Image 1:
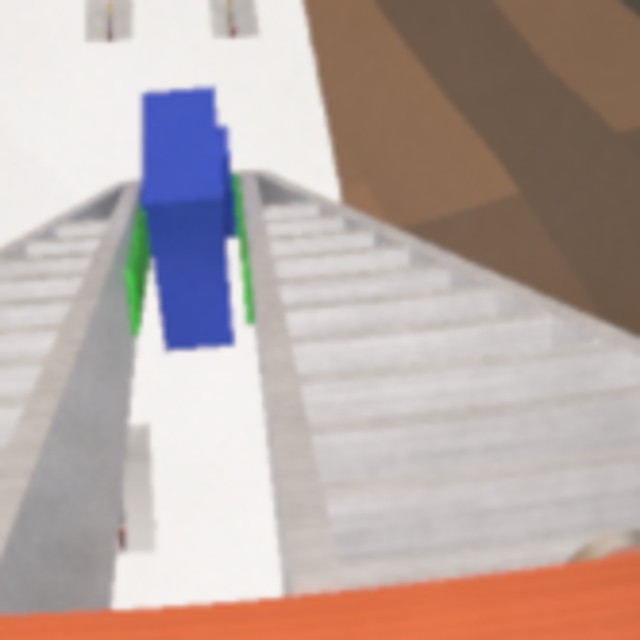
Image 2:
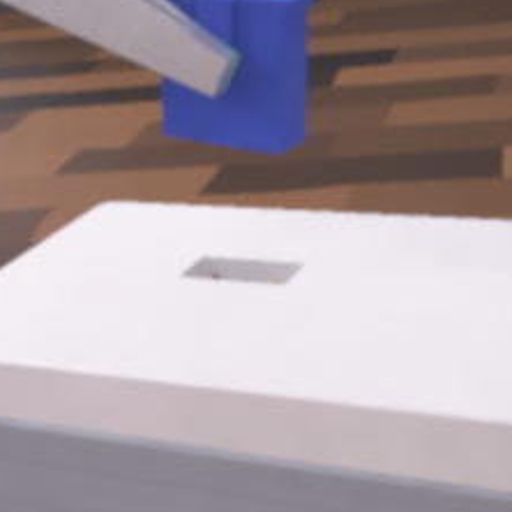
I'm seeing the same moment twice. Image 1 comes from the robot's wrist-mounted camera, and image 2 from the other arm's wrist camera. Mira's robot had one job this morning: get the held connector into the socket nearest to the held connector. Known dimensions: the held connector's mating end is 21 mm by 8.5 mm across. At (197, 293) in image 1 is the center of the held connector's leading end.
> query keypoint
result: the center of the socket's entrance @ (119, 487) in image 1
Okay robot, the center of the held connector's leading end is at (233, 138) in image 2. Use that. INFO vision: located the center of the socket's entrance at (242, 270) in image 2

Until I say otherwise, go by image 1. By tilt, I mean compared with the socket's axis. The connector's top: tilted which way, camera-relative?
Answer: Away from the camera.
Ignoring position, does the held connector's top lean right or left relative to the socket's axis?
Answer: left
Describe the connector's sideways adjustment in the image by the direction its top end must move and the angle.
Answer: Right, 5°
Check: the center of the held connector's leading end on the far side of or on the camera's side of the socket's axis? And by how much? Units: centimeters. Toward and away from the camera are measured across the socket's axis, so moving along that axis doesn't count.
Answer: far side, 0.96 cm
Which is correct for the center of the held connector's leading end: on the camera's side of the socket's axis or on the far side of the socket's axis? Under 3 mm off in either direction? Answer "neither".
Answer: far side
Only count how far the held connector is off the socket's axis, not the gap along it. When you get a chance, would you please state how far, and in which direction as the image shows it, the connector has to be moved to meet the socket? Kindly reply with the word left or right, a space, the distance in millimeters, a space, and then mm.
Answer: left 10.9 mm
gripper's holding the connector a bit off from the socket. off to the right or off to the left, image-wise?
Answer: to the right
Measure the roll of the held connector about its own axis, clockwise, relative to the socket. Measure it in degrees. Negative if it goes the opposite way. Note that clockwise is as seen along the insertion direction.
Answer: 1
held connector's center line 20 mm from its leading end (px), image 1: (182, 165)
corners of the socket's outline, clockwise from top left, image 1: (85, 425), (149, 422), (157, 552), (88, 555)
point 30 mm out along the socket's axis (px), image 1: (109, 347)
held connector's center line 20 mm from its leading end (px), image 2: (233, 12)
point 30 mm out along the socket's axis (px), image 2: (215, 108)
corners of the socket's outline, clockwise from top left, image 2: (177, 276), (202, 256), (307, 263), (284, 285)
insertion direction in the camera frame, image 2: [0.12, 0.93, 0.35]
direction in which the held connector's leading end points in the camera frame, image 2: [-0.03, 0.95, 0.33]
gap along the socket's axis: 2.85 cm
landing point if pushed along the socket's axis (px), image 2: (260, 301)
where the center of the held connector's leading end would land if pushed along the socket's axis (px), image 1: (196, 428)
